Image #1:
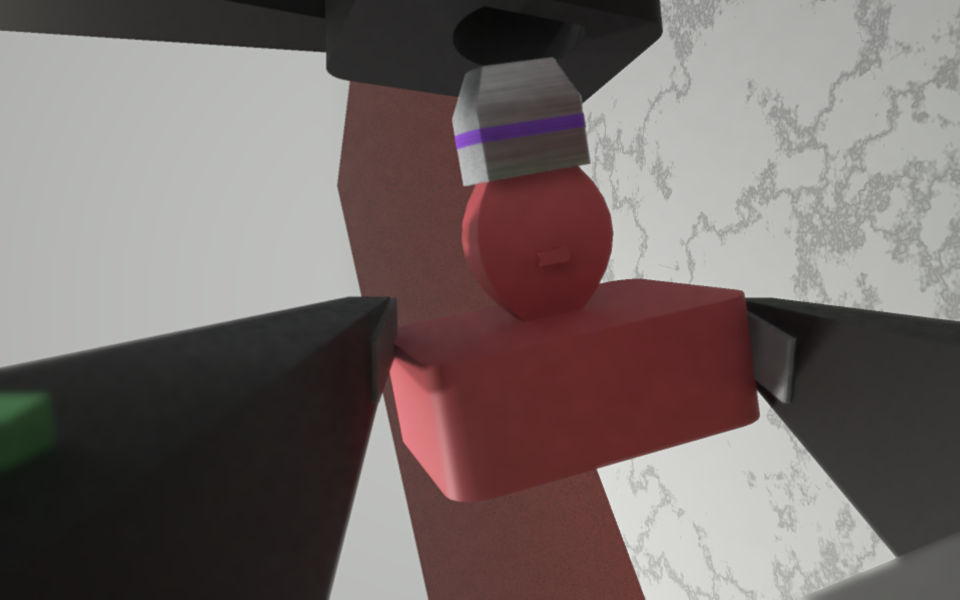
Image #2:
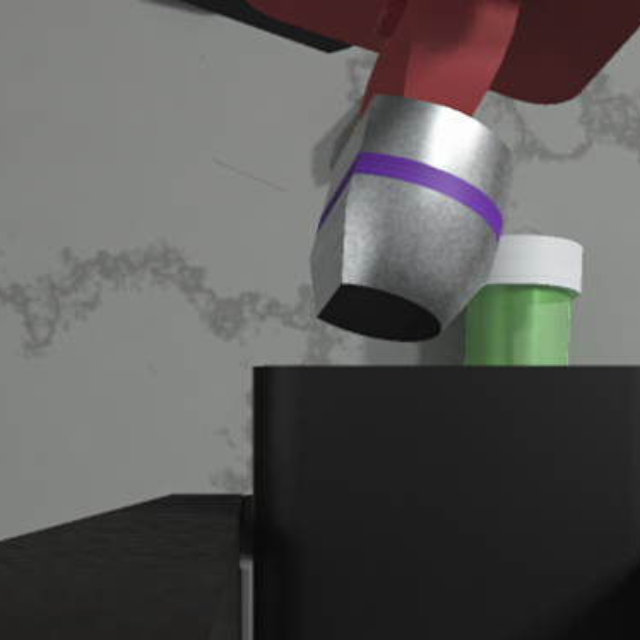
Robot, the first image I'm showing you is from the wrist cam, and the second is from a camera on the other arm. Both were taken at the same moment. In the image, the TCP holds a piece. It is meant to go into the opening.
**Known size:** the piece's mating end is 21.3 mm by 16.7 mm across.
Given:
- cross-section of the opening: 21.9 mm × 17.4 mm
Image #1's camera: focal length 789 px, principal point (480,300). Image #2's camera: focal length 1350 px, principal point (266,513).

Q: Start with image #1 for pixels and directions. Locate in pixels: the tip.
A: (509,67)
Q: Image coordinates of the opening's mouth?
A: (519,36)
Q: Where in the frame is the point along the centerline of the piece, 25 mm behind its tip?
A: (534,219)
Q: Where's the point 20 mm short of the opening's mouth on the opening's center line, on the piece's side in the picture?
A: (525,151)
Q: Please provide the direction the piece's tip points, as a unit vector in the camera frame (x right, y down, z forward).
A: [-0.17, -0.98, -0.13]
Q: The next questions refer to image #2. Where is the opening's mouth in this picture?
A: (366,372)
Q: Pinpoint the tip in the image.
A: (368,313)
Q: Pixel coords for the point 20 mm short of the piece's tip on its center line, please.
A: (416,128)
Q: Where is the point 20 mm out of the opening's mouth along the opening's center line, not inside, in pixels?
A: (367,168)
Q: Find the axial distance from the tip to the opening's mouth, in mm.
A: 5.7
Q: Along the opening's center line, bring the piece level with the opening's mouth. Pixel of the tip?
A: (368,372)
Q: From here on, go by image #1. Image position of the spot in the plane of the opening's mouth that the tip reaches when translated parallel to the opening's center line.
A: (507,34)
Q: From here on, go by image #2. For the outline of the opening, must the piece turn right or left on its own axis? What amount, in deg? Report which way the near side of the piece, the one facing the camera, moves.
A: 8° left
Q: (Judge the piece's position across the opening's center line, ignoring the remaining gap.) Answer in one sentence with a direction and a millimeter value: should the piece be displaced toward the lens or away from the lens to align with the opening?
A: It should be displaced 2.0 mm away from the lens.
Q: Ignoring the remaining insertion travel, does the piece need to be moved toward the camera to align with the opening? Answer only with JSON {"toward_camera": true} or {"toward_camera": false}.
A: {"toward_camera": false}
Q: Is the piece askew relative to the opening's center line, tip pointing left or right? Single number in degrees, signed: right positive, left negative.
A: -14
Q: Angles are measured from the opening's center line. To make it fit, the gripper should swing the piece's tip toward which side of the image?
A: Right
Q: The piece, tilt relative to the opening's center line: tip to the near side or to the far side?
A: Near side
